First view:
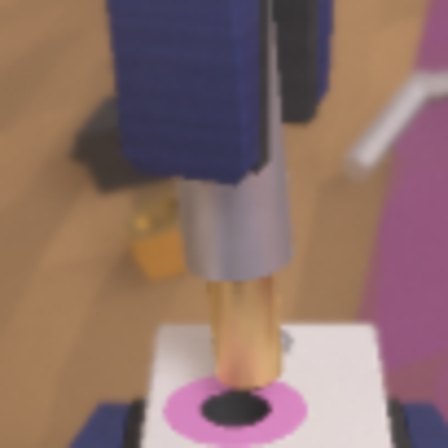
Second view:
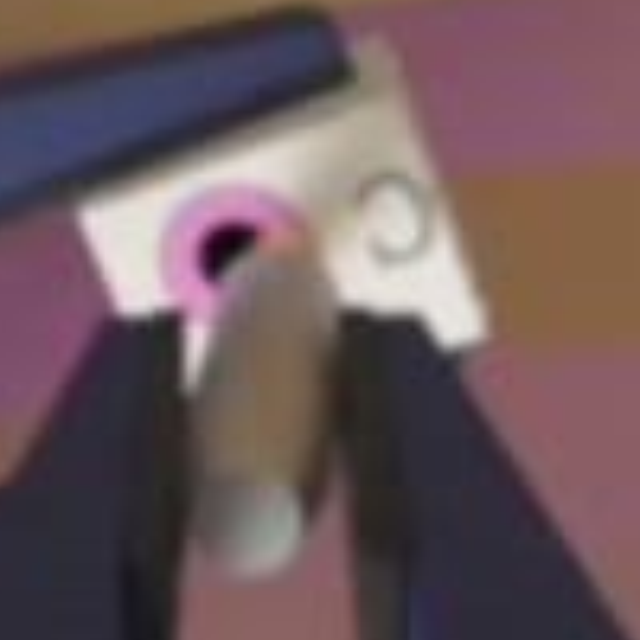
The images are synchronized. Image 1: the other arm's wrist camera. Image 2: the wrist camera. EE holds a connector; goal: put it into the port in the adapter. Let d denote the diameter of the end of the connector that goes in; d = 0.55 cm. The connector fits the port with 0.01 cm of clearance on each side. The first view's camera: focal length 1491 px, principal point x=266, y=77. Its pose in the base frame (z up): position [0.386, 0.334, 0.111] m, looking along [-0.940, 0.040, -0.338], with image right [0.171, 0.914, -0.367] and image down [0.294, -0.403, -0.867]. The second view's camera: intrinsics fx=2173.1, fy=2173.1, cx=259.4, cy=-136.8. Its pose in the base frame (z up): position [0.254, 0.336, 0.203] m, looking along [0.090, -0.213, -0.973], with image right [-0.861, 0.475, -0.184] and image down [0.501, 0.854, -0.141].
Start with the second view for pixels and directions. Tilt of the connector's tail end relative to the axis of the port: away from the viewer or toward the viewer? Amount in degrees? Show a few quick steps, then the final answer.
If it were straight, the connector would be seen about 21° from end-on
It's seen about 18° from end-on
Its tail end leans 21 - 18 = 3° toward the viewer, so its tip points away from the viewer
=> 3° toward

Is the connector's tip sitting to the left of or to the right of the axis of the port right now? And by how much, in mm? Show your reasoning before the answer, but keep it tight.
Tip at x=287, y=259, port at x=235, y=257
Gap along the axis ≈ 0.7 mm
Pushed straight in, it lands at x=287, y=255
Its miss has a component of 52.5 px to the right
Scale that way ≈ 14.21 px/mm
Offset = 52.5 / 14.21 = 3.7 mm
=> 3.7 mm right

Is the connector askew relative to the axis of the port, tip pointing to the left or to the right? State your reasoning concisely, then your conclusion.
Tip at x=287, y=259
30 mm back along its center line: x=262, y=420
If it were straight, that would be at x=298, y=453
The difference has a component of 35.3 px to the left
At about 17.73 px/mm, that's 35.3 / 17.73 = 2.0 mm
Its tail end leans asin(2.0 / 30) = 4° that way, so its tip points to the right
=> right

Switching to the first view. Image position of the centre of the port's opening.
x=235, y=409

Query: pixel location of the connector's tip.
x=251, y=379

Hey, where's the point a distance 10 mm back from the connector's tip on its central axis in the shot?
x=239, y=267

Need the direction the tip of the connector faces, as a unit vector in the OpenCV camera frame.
[0.08, 0.94, 0.34]

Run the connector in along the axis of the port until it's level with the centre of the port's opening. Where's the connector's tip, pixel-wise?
x=251, y=387
